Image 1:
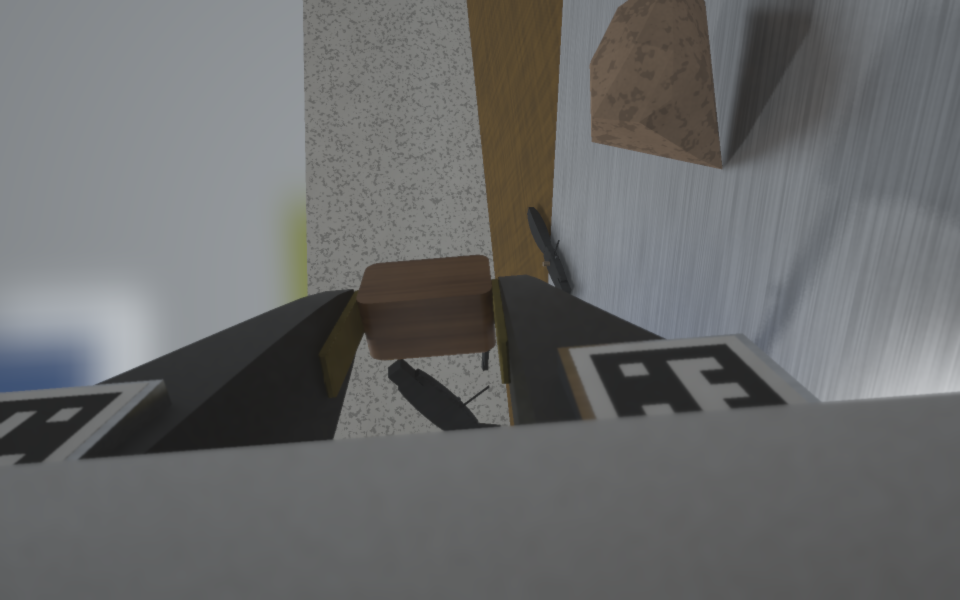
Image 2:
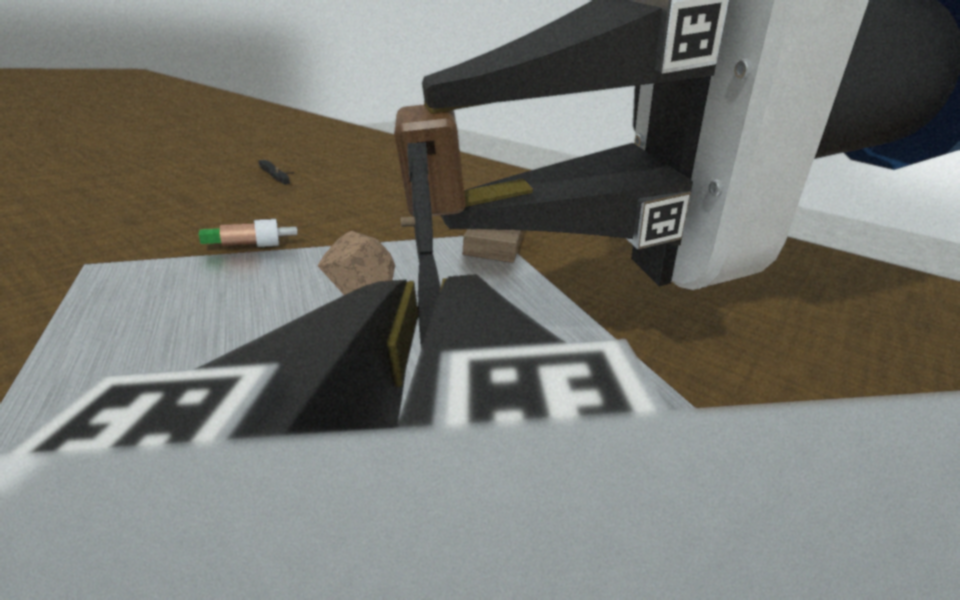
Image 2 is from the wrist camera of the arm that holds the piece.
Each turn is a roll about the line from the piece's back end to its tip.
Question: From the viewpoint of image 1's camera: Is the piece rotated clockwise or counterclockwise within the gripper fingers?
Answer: Counterclockwise
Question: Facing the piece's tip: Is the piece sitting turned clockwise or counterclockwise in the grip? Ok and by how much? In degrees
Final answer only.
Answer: Counterclockwise, 10°
